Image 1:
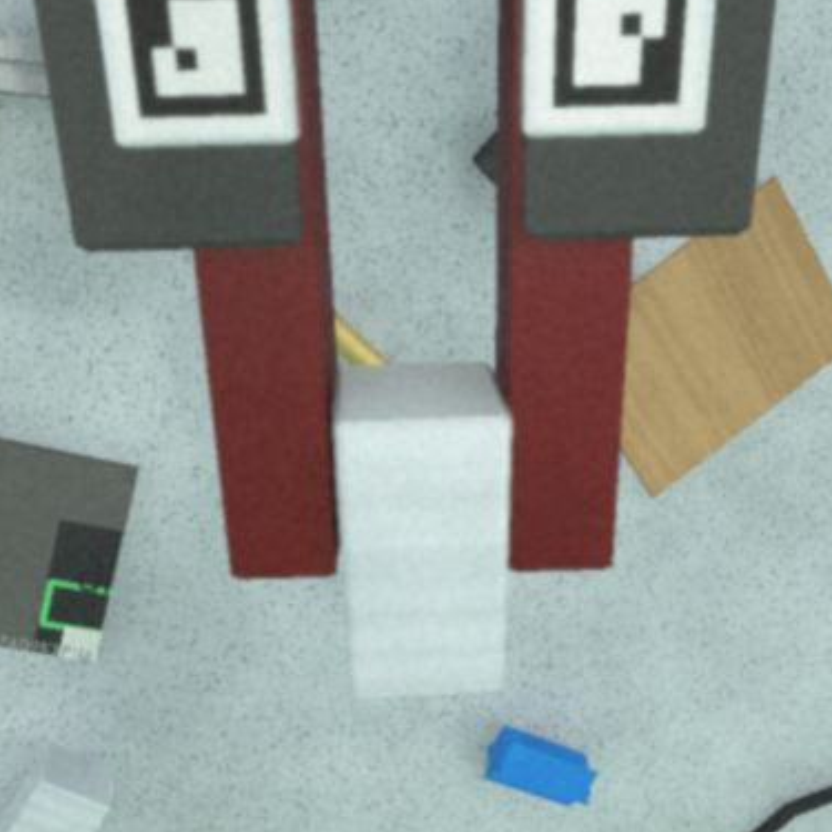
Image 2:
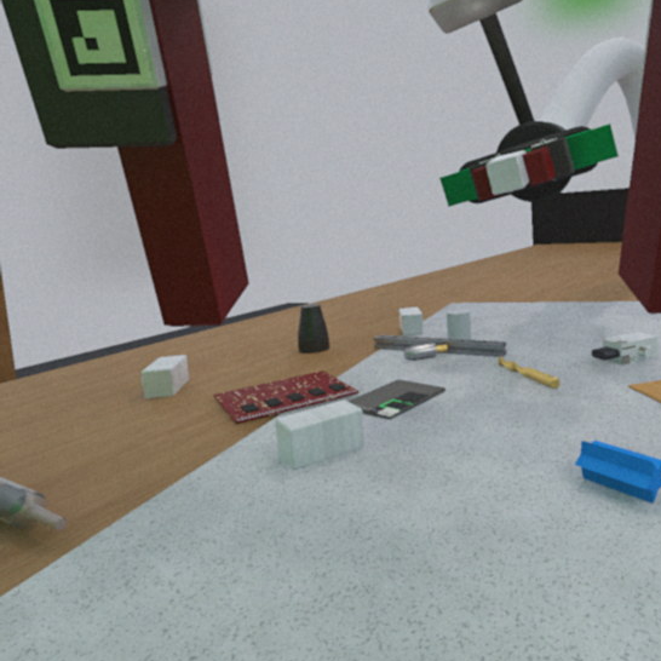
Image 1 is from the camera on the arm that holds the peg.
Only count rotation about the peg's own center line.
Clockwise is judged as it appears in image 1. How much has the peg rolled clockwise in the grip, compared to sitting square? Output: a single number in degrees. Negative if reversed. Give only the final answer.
-3
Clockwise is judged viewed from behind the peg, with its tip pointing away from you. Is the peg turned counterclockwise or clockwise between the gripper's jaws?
Counterclockwise
